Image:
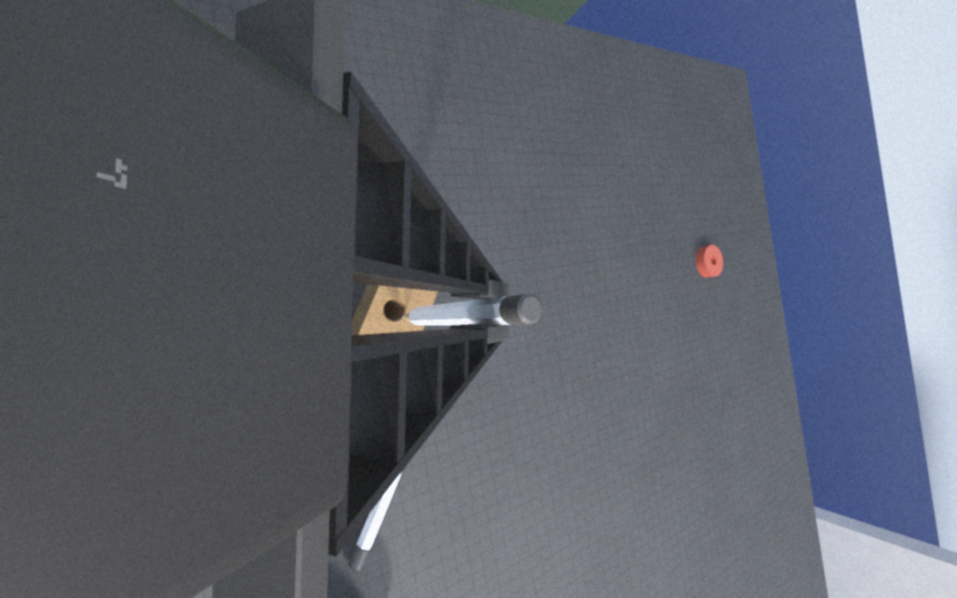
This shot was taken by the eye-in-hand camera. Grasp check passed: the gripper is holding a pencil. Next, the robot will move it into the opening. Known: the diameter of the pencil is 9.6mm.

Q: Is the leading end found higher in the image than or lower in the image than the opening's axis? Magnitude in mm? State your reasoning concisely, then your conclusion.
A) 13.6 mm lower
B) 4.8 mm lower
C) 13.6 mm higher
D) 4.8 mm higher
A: Leading end at (403, 317), opening at (394, 309)
Gap along the axis ≈ 0.2 mm
Pushed straight in, it lands at (403, 317)
Its miss has a component of 8.2 px down in the image
Scale that way ≈ 1.7 px/mm
Offset = 8.2 / 1.7 = 4.8 mm
Answer: B
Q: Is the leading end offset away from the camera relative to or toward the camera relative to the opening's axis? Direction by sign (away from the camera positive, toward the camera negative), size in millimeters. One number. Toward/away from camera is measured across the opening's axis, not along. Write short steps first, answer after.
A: Leading end at (403, 317), opening at (394, 309)
Gap along the axis ≈ 0.2 mm
Pushed straight in, it lands at (403, 317)
Its miss has a component of 8.0 px away from the camera
Scale that way ≈ 1.66 px/mm
Offset = 8.0 / 1.66 = 4.8 mm
Answer: 4.8
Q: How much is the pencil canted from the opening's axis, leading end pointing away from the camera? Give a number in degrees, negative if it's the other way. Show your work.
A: If it were straight, the pencil would be seen about 18° from end-on
It's seen about 18° from end-on
Its back end leans 18 - 18 = 0°
Answer: 0
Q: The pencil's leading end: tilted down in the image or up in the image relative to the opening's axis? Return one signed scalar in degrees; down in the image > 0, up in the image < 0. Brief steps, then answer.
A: Leading end at (403, 317)
50 mm back along its center line: (436, 314)
If it were straight, that would be at (435, 314)
The difference has a component of 0.7 px down in the image
At about 2.09 px/mm, that's 0.7 / 2.09 = 0.3 mm
Its back end leans asin(0.3 / 50) = 0° that way
Answer: 0
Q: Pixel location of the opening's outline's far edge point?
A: (405, 308)
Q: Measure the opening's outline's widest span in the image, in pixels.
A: 22 px
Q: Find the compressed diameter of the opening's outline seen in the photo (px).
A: 21 px
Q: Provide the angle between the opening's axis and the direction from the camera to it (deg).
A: 17 degrees
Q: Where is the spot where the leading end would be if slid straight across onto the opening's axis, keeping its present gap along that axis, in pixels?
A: (394, 309)
